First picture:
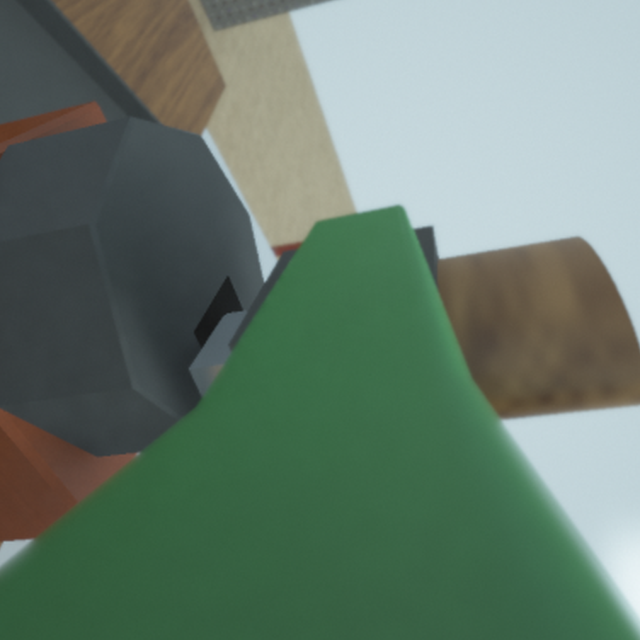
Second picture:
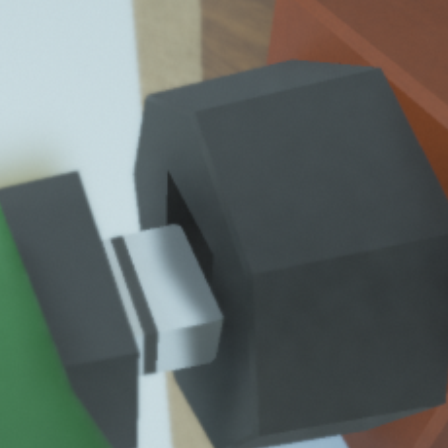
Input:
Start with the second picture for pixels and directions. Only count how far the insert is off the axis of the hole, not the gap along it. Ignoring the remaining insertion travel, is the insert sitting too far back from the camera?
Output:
No.
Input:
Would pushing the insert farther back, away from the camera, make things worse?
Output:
No
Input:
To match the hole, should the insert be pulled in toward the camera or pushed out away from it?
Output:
Pushed out
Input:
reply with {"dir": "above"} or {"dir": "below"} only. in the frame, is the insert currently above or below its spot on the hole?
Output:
{"dir": "below"}
